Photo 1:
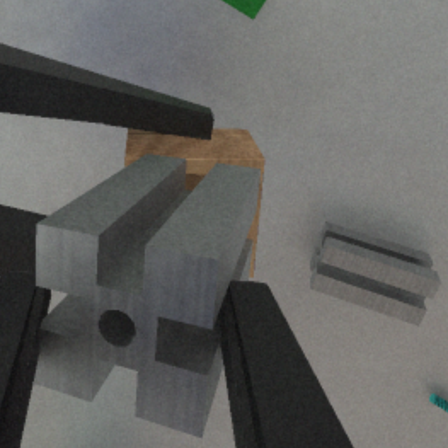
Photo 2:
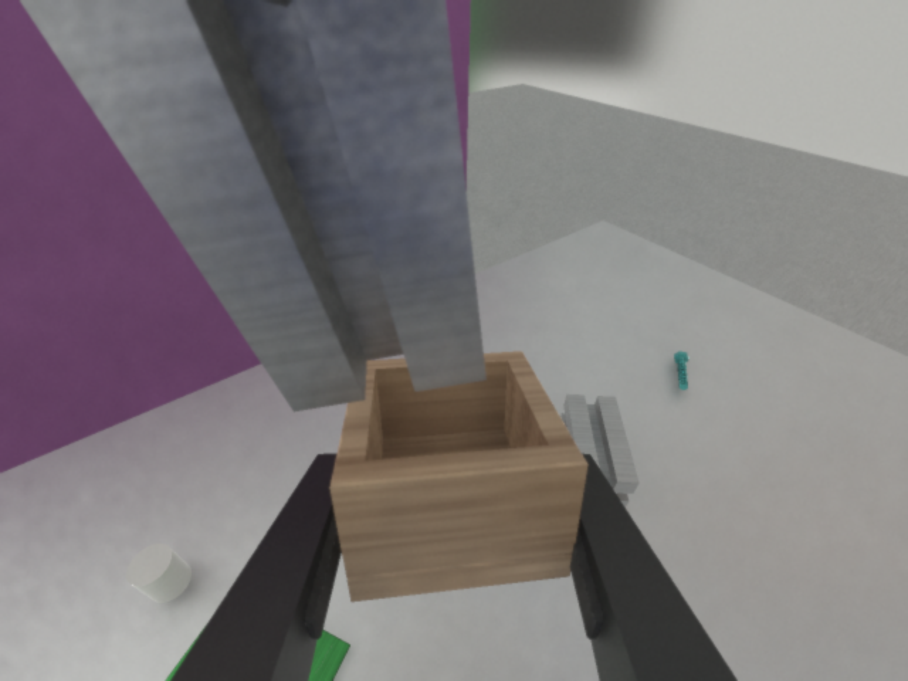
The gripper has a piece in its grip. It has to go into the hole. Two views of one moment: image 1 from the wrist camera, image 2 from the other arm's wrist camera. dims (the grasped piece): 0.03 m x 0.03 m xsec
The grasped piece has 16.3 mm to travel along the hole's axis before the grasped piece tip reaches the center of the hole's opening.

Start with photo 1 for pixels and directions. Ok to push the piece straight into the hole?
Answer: Not yet. Tilt the piece's back end 16° to the right and 13° away from the viewer, pivoting on its tip. Shift the piece 2 mm to the left and 10 mm away from the viewer. Then push it straight in.

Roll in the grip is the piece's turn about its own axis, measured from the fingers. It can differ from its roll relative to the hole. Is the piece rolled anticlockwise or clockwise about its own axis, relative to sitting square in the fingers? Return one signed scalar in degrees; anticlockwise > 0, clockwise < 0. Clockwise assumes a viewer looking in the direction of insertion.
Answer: -1

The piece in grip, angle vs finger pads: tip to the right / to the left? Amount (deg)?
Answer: 19° right

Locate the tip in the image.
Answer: (197, 215)

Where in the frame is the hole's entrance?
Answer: (191, 220)

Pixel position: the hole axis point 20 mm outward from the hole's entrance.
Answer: (198, 257)

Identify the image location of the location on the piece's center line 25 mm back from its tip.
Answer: (172, 250)

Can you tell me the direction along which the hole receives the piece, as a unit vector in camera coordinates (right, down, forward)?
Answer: [0.05, -0.34, 0.94]

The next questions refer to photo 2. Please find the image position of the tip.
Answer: (390, 330)

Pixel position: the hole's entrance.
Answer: (449, 401)

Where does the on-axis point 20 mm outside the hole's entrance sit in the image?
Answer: (447, 307)

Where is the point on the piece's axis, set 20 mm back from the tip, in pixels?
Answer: (358, 231)

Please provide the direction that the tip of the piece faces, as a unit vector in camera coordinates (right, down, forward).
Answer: [0.12, 0.71, 0.70]

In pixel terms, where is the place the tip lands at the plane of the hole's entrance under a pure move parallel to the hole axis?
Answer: (396, 406)

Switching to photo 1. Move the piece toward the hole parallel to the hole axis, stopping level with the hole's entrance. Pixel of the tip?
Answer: (191, 189)

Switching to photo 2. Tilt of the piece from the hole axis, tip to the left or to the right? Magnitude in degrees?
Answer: 8° right
